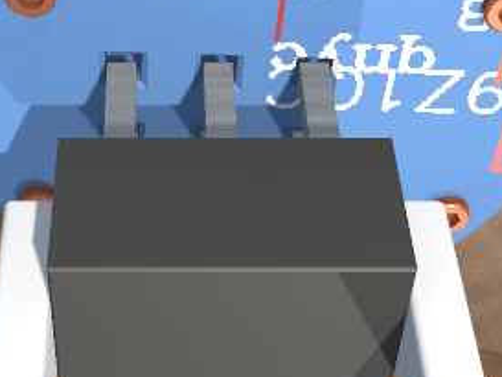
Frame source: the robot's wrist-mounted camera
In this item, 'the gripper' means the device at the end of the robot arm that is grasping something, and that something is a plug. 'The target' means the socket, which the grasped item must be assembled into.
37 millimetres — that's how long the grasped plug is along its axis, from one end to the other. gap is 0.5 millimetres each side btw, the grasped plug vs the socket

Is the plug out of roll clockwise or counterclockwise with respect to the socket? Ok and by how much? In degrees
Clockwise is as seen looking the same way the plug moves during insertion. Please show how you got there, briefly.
Across its leading end, its midline runs from (109, 108) to (323, 108)
Matched to the socket, that would run from (109, 105) to (322, 111)
So it's rolled about 2° counterclockwise
Answer: Counterclockwise, 2°
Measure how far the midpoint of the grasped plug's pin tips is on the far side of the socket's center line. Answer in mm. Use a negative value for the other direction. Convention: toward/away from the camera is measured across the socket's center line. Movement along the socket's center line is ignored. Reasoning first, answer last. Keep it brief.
Leading end at (216, 108), socket at (215, 107)
Gap along the axis ≈ 0.2 mm
Pushed straight in, it lands at (216, 107)
Its miss has a component of 0.6 px closer to the camera
Scale that way ≈ 5.67 px/mm
Offset = 0.6 / 5.67 = 0.1 mm
Answer: -0.1
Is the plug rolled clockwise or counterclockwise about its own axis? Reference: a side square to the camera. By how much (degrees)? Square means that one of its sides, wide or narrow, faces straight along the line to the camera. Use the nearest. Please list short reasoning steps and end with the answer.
Across its leading end, its midline runs from (109, 108) to (323, 108)
Square to the camera, that would run from (109, 113) to (323, 102)
So it's rolled about 4° clockwise
Answer: Clockwise, 4°
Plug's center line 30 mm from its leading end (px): (224, 291)
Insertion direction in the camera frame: [0.00, -0.68, 0.73]
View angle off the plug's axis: 43°
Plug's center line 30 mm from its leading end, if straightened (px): (224, 291)
